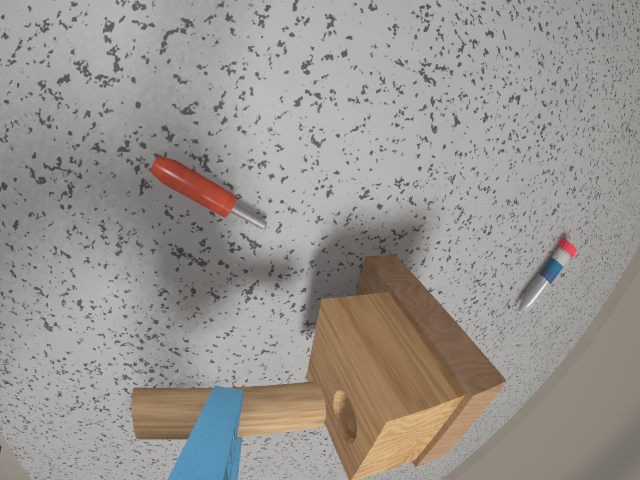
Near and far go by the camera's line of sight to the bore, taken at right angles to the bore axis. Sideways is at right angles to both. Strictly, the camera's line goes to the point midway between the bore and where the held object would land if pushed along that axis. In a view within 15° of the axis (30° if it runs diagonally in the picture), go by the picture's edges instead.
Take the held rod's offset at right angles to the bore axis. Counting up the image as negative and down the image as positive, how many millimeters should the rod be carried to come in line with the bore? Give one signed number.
+7.6 mm

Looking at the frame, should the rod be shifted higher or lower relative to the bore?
Lower

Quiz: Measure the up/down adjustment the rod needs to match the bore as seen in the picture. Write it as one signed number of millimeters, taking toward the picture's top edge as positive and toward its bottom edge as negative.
-7.6 mm

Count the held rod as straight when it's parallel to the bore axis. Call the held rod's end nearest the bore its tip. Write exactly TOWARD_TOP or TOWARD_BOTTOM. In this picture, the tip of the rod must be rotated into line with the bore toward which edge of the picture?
TOWARD_TOP

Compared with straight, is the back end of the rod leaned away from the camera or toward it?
Toward the camera
